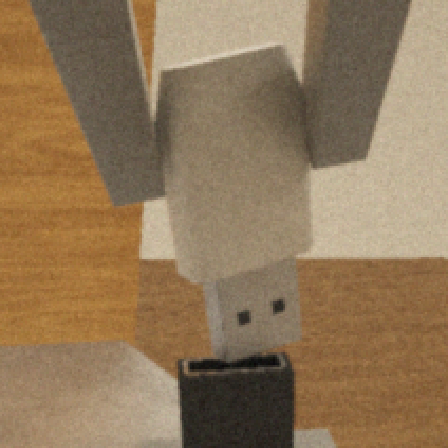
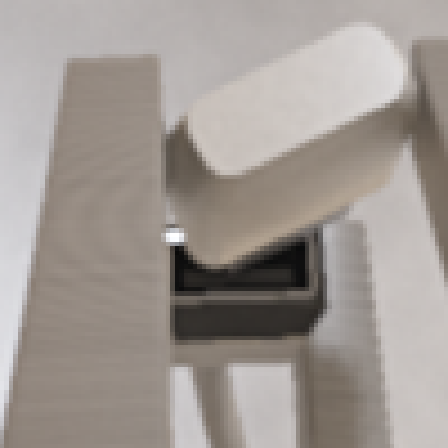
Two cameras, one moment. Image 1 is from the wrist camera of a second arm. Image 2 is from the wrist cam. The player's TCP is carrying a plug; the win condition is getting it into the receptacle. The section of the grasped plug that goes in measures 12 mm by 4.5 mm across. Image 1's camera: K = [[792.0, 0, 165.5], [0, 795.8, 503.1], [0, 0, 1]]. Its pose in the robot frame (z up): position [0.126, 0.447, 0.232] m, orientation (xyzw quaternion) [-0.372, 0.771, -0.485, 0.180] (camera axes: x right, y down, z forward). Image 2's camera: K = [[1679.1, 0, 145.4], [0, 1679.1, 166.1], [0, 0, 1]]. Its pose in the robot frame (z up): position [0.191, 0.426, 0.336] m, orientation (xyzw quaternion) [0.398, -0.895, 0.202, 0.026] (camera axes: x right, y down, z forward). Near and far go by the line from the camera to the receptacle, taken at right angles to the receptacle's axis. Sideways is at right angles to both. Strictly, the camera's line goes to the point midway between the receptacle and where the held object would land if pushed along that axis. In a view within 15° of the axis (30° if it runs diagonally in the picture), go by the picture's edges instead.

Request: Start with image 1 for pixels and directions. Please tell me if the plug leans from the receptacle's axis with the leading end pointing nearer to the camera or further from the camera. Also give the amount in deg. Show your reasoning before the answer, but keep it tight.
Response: If it were straight, the plug would be seen about 71° from end-on
It's seen about 68° from end-on
Its tail end leans 71 - 68 = 3° nearer to the camera, so its leading end points further from the camera
Final answer: 3 degrees further
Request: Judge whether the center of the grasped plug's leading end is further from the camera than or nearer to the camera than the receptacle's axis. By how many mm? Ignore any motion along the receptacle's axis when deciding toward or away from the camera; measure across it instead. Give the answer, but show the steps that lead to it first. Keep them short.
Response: Image 1: leading end at (258, 347), receptacle at (233, 364)
Image 2: leading end at (278, 221), receptacle at (238, 265)
Let g be the gap along the axis, d the offset away from image 1's camera, and s the offset to the right in image 1
s ≈ 3.4 mm
In image 1 it looks 2.1 mm out along the axis: 0.94 g + 0.34 d - 0.01 s = 2.1
In image 2 it looks 5.0 mm out along the axis: 0.28 g + 0.89 d + 0.36 s = 5.0
Solving: g = 0.8 mm, d = 4.0 mm
Final answer: 4.0 mm further
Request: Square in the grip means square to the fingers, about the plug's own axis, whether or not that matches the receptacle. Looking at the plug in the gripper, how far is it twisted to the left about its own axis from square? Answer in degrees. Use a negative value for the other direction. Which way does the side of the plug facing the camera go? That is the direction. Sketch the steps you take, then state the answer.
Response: Across its leading end, its midline runs from (219, 360) to (295, 334)
Square in the fingers, that would run from (215, 354) to (300, 340)
So it's rolled about 23° to the right
Final answer: -23
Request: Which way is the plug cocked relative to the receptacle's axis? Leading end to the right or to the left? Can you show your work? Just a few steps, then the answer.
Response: Leading end at (258, 347)
30 mm back along its center line: (229, 111)
If it were straight, that would be at (255, 107)
The difference has a component of 25.9 px to the left
At about 8.37 px/mm, that's 25.9 / 8.37 = 3.1 mm
Its tail end leans asin(3.1 / 30) = 6° that way, so its leading end points to the right
Final answer: right
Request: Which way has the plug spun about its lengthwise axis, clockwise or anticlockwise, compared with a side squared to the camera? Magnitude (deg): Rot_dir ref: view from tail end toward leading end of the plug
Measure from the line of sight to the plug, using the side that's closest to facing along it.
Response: 27 degrees anticlockwise
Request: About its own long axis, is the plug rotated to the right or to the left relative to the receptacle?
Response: right
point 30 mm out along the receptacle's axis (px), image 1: (227, 119)
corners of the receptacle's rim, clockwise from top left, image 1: (187, 360), (277, 354), (282, 367), (188, 373)
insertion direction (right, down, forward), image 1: [0.07, 0.87, 0.50]
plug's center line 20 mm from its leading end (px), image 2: (286, 161)
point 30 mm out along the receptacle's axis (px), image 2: (286, 158)
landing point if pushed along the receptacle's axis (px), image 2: (277, 224)
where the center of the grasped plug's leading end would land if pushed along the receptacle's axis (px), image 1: (258, 353)
